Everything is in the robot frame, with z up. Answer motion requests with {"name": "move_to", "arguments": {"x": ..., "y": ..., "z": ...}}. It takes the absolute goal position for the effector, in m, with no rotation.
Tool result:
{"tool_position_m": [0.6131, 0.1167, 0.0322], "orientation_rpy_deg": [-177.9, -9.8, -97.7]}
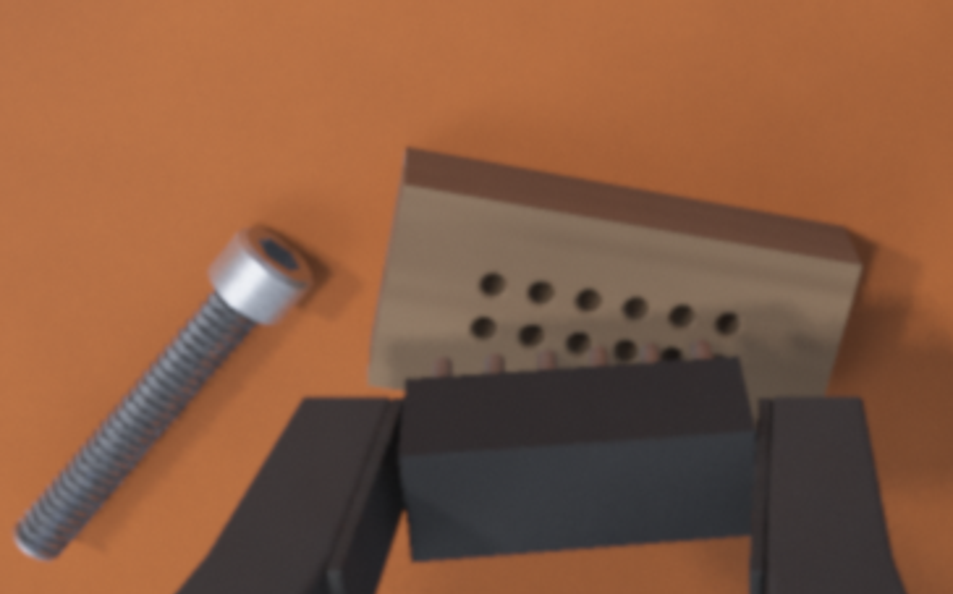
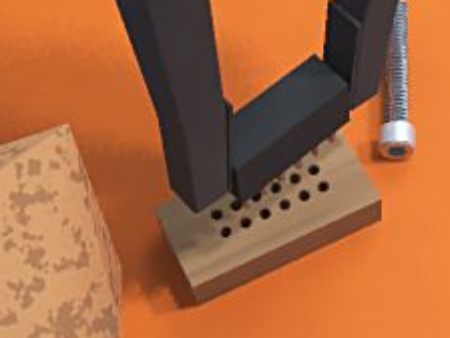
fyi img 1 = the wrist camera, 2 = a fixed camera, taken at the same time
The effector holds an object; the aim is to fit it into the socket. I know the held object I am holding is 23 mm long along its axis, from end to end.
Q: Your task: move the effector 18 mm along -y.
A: {"name": "move_to", "arguments": {"x": 0.6131, "y": 0.0987, "z": 0.0322}}

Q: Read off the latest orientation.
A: [-177.9, -9.8, -97.7]
